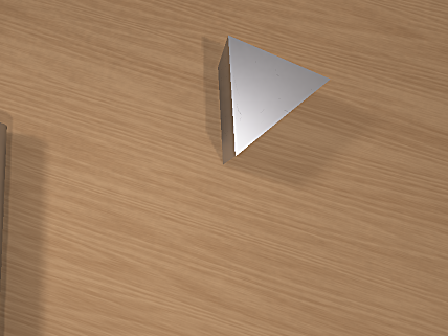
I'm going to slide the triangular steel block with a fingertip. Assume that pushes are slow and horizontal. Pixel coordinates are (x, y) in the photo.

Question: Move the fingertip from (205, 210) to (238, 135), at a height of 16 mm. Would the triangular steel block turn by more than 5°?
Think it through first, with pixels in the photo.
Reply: In the photo, it goes mostly up.
The center of mass is at (254, 100).
The push's line passes through the center of mass.
Pushing up, through the center of mass, slides it with almost no turn.
Answer: No
